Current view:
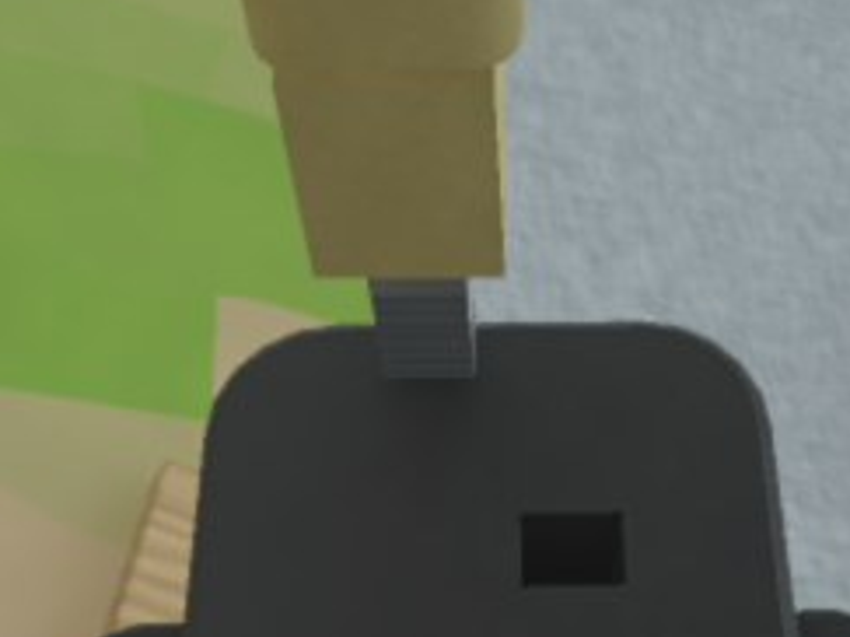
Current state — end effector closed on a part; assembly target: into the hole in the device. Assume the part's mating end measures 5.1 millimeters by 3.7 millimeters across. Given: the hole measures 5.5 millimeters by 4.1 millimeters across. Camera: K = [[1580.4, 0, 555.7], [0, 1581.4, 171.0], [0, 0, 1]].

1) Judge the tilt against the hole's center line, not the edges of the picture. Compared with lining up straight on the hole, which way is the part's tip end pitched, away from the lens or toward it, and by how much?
Toward the lens, 3°
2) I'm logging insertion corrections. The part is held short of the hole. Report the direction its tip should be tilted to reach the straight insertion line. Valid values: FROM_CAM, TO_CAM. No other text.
FROM_CAM
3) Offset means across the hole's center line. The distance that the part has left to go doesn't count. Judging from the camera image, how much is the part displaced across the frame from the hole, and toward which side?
7.8 mm toward the left
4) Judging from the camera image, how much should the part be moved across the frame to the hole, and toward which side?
7.8 mm toward the right
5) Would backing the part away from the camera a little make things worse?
Yes
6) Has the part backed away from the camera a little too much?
Yes
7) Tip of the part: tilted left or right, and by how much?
Right by 2°
